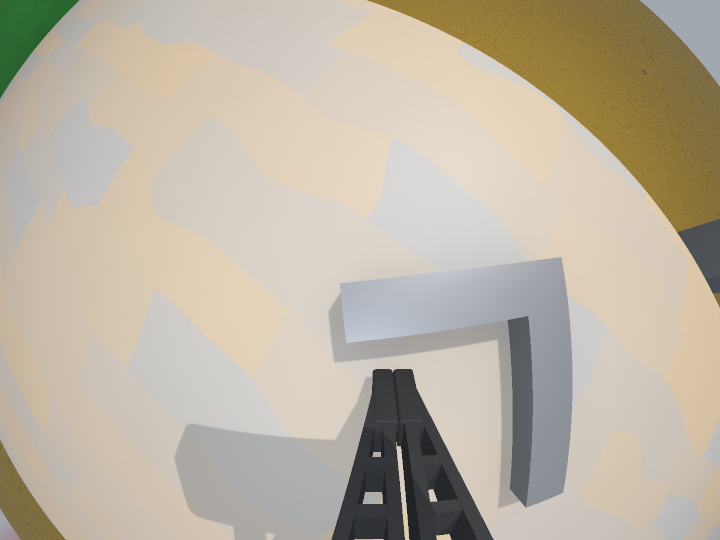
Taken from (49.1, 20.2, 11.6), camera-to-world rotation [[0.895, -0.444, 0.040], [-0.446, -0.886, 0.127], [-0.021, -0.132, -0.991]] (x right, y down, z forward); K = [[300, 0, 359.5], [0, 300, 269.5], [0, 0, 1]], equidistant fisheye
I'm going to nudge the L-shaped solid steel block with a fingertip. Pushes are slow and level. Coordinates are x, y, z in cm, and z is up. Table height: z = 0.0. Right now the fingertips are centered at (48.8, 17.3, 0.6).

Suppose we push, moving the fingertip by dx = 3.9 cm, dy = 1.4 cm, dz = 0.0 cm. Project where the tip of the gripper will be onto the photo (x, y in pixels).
(467, 300)

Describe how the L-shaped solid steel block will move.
It slides, and turns clockwise by about 15° (seen from above).

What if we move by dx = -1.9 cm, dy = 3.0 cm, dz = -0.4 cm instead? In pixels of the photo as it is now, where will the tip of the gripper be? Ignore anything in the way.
(311, 332)

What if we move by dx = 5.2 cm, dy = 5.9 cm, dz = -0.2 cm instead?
(438, 188)
